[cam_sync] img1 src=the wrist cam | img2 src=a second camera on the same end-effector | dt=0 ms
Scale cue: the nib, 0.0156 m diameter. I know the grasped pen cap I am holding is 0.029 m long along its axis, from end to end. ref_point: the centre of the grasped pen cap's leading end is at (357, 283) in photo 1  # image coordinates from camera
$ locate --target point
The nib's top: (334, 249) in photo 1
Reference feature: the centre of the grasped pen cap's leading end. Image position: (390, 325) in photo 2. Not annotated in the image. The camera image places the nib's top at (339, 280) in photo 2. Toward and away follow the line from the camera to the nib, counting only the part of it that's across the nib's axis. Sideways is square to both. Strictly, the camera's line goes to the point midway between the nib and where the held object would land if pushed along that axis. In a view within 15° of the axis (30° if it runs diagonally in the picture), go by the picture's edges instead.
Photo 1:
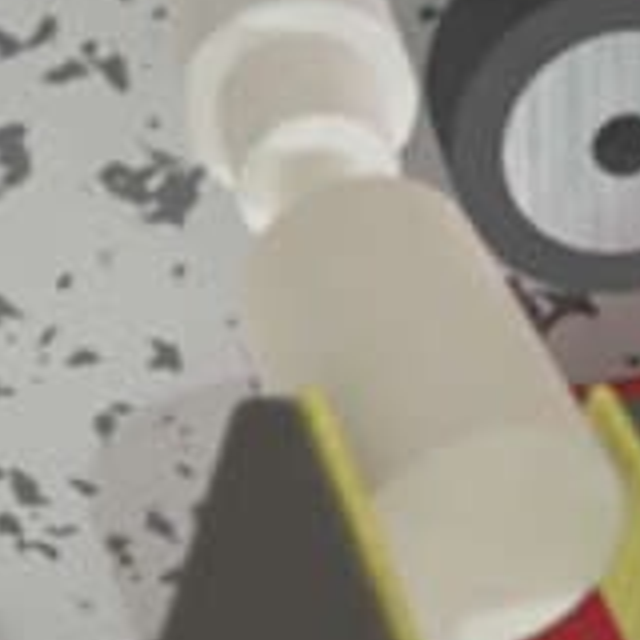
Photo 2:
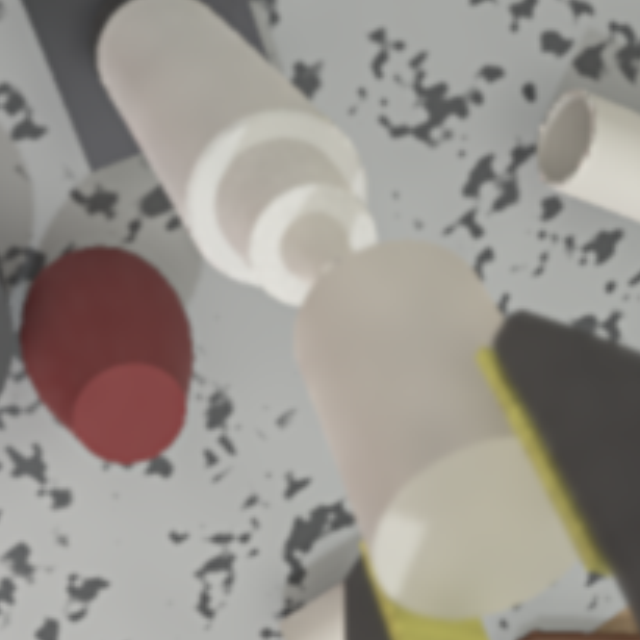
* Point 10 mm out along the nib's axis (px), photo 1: (351, 323)
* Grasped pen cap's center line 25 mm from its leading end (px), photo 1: (463, 505)
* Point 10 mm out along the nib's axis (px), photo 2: (370, 323)
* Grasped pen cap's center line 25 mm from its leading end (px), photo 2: (473, 498)
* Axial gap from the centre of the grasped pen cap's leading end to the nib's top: 8.7 mm
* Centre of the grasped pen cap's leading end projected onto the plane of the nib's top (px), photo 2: (362, 289)
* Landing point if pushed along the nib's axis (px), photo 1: (341, 220)
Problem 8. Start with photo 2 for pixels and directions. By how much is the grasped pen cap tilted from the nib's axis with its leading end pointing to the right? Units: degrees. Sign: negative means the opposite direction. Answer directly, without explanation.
1.1
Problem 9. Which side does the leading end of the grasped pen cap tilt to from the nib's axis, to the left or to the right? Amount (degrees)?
Right, 1.1°
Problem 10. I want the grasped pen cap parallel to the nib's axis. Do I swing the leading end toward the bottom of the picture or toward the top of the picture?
Down
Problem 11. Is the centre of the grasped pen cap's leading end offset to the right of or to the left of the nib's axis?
Right
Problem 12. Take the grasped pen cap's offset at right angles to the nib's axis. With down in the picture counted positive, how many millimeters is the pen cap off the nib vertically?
0.8 mm
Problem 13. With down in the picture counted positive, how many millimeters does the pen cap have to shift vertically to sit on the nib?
-0.8 mm
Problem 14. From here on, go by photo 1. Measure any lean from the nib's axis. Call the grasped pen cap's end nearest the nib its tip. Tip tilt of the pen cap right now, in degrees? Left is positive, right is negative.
+8.3°
